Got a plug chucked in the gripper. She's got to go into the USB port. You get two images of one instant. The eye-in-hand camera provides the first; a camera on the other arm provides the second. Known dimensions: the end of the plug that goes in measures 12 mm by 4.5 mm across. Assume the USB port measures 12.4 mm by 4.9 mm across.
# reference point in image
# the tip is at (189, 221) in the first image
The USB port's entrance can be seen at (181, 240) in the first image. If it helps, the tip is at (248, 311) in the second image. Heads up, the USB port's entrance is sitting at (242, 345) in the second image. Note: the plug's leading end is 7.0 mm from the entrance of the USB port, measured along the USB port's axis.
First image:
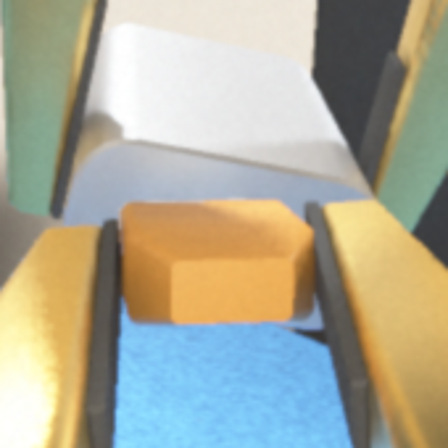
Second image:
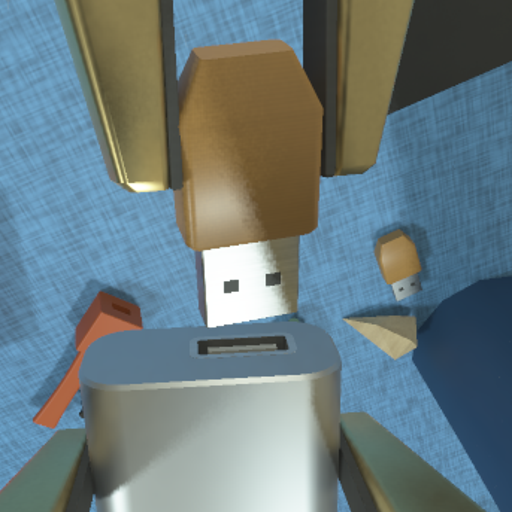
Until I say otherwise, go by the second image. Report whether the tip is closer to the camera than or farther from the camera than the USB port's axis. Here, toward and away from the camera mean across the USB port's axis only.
closer

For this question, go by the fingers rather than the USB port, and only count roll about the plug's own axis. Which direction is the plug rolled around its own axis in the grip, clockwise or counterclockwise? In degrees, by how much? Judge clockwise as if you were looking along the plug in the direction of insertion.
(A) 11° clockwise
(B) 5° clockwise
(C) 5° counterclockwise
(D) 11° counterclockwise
B

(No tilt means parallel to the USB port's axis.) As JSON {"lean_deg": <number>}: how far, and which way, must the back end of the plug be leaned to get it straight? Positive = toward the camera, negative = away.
{"lean_deg": -13}

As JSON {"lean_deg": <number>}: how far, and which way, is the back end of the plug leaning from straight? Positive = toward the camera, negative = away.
{"lean_deg": 13}

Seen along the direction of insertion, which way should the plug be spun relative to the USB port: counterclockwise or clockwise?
It should be spun clockwise.

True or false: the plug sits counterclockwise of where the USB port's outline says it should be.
True.

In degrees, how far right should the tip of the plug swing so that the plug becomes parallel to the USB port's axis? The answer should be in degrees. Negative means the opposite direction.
0
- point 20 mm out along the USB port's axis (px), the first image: (189, 323)
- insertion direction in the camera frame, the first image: [-0.11, -0.24, 0.96]
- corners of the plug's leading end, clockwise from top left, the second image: (198, 310), (287, 294), (298, 313), (206, 329)
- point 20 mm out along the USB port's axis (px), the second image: (237, 202)
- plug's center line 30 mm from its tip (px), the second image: (242, 71)
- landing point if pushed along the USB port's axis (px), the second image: (249, 360)
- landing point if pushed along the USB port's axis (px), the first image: (186, 197)
